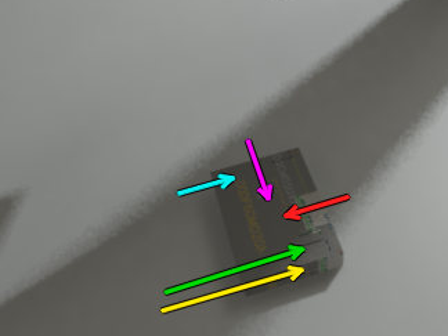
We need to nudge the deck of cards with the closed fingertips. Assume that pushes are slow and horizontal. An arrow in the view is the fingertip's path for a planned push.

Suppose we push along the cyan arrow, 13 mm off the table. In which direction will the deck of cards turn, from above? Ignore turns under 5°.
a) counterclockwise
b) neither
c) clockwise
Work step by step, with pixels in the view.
The push goes from [179, 193] to [232, 178].
In the view, it goes mostly right.
The center of mass is at [274, 217]. Projected to the push's height, it's at [273, 213].
The push's line passes above the center of mass.
Pushing right, above the center of mass, turns it clockwise.
Answer: c
